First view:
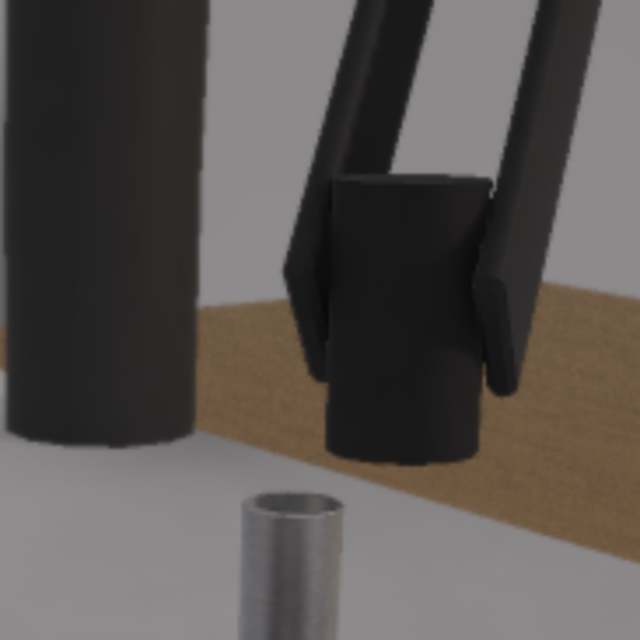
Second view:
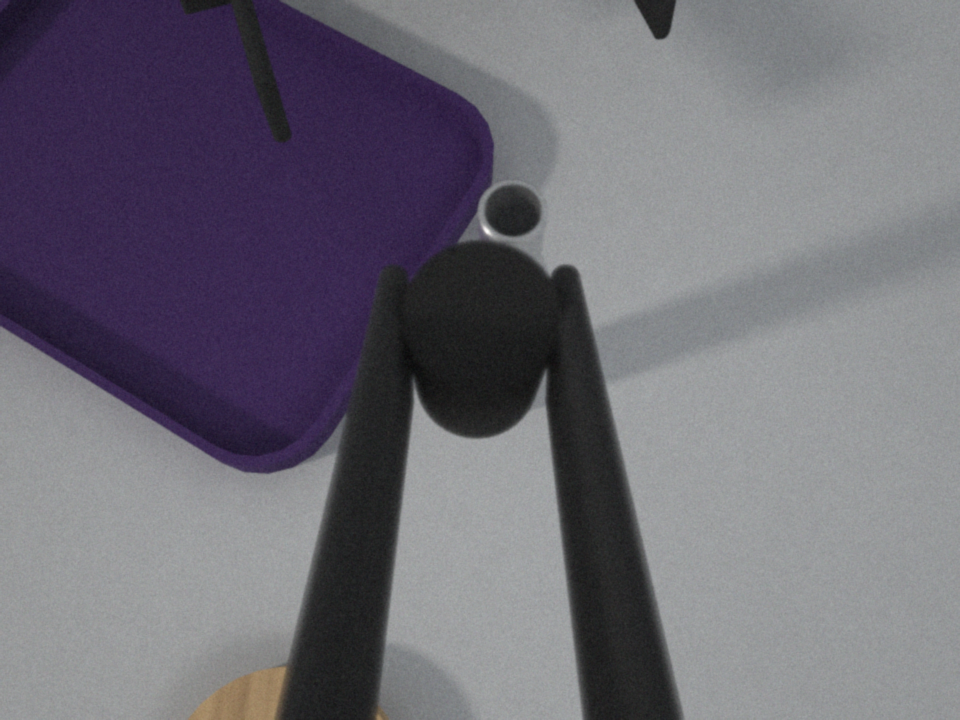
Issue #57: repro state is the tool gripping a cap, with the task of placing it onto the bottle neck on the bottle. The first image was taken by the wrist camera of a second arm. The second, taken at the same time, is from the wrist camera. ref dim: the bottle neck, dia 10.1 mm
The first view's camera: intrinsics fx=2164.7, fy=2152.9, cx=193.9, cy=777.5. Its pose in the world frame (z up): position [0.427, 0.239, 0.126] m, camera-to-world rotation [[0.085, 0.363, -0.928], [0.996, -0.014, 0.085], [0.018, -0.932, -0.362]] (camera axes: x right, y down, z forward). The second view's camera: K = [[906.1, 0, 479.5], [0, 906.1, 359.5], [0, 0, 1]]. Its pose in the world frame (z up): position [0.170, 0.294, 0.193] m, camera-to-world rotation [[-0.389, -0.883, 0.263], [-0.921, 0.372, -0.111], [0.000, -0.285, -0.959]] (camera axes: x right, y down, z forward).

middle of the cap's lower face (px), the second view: (476, 378)
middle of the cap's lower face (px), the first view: (401, 451)
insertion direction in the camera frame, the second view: [0.00, 0.28, 0.96]
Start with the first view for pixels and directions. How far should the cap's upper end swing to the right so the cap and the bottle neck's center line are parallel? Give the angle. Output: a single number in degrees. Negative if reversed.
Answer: 1
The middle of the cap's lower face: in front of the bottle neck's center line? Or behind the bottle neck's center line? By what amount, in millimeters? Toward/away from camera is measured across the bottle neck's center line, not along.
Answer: behind, 23.1 mm
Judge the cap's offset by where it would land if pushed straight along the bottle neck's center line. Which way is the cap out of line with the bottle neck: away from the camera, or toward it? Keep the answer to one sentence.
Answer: It is out of line away from the camera.
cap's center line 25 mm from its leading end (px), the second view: (481, 324)
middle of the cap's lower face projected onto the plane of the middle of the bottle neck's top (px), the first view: (401, 455)
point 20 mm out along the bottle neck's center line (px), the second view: (518, 137)
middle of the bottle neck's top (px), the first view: (292, 503)
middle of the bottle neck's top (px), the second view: (513, 210)
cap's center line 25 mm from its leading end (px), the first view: (410, 213)
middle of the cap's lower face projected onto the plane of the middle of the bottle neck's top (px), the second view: (476, 379)
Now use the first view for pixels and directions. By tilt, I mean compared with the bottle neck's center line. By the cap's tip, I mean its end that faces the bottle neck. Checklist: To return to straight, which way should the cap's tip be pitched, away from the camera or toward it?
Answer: The tip should be pitched 2° away from the camera.
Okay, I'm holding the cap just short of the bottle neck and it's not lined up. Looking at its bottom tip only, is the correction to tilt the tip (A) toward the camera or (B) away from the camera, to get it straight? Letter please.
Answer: B
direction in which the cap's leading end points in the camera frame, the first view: [-0.01, 0.95, 0.33]
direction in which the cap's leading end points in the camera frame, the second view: [-0.02, 0.25, 0.97]
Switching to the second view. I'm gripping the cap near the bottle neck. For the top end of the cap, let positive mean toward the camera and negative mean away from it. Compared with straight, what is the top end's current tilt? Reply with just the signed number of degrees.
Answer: 2
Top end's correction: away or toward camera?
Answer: away
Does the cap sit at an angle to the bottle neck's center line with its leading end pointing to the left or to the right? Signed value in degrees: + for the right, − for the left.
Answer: -1
